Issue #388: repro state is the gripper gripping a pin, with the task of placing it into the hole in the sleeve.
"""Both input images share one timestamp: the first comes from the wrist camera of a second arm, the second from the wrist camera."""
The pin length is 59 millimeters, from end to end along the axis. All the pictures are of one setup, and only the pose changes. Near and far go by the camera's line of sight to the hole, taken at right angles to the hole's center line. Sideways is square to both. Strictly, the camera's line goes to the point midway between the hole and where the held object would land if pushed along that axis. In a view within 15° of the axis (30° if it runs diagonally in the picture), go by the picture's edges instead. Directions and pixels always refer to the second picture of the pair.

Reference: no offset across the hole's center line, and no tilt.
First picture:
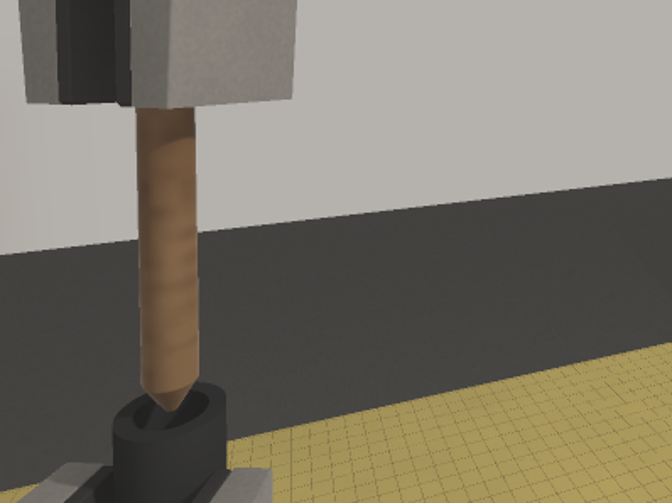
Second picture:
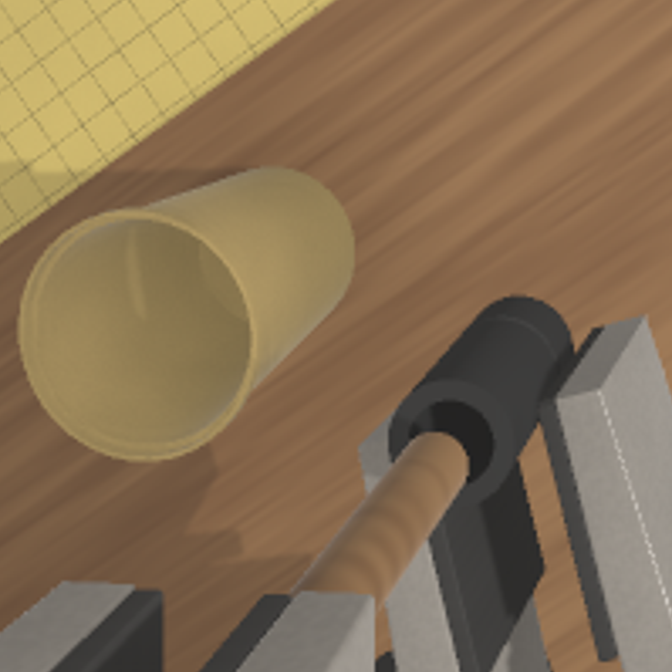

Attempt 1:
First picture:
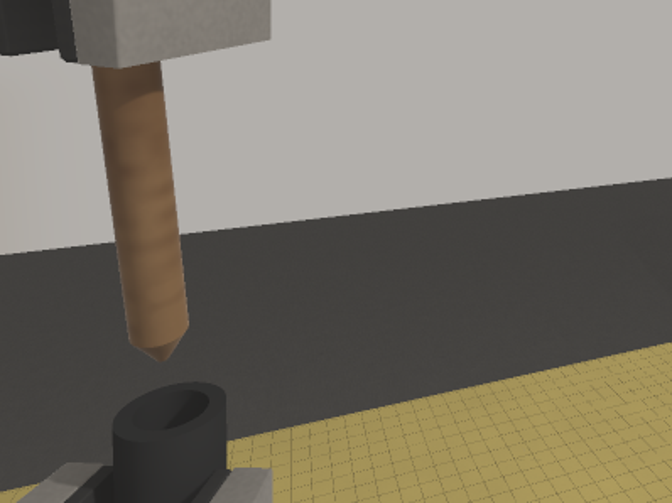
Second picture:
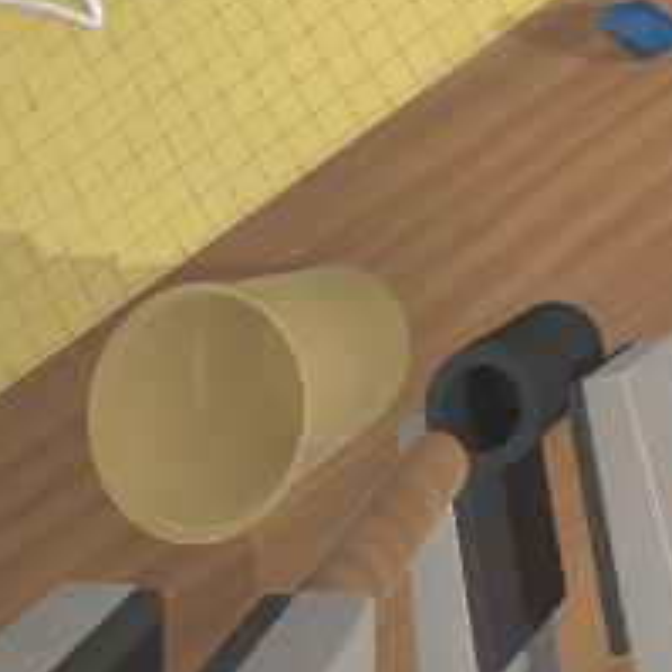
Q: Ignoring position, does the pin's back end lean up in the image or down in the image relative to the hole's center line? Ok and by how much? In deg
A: 10° down
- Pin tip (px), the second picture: (450, 444)
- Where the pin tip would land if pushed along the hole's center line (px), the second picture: (481, 420)
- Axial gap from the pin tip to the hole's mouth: 8.0 mm

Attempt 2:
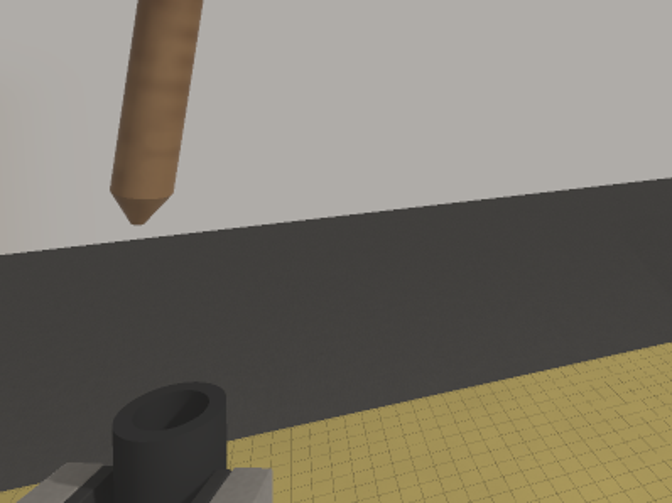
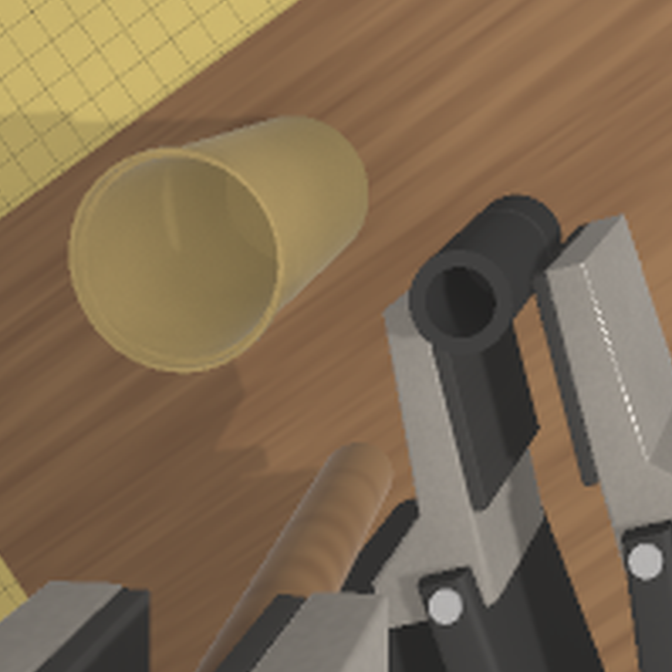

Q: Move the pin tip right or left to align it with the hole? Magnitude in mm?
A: 3.8 mm left

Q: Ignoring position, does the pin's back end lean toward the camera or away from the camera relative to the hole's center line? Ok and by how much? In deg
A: 8° toward
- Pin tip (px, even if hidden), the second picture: (368, 455)
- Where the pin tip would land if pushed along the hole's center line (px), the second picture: (464, 341)
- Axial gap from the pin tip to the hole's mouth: 27.6 mm

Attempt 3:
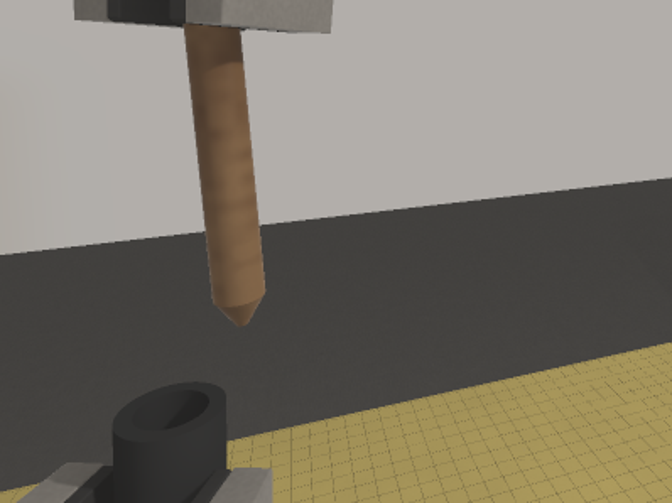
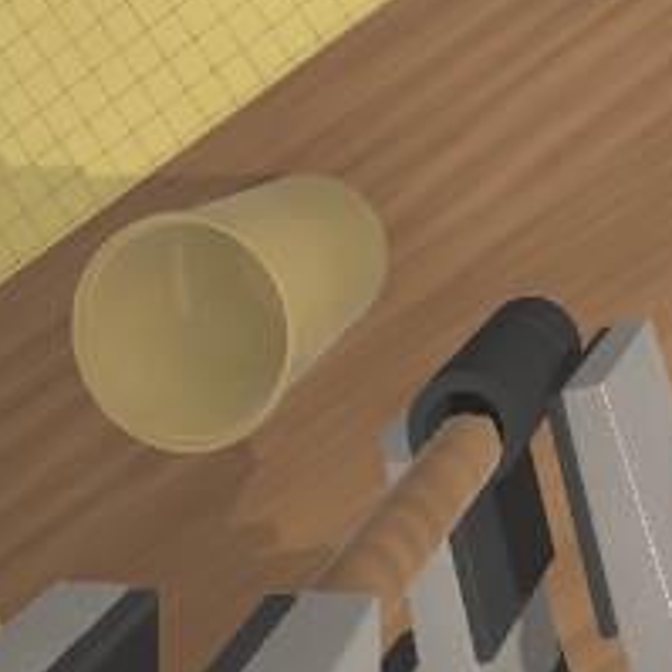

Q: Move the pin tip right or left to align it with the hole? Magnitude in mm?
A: 1.5 mm left

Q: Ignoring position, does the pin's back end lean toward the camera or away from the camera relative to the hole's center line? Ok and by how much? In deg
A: 5° away
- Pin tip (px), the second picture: (486, 424)
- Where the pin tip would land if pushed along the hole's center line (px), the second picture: (520, 380)
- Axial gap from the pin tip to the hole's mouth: 10.4 mm
